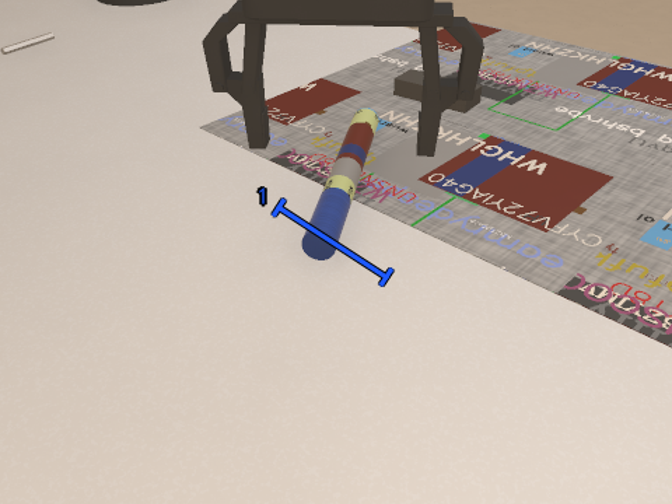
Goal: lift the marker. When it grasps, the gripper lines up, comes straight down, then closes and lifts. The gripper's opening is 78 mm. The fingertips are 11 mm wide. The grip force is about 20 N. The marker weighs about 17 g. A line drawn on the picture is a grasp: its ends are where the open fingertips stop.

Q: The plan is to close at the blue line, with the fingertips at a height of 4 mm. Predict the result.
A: It's held firmly, and lifts cleanly.
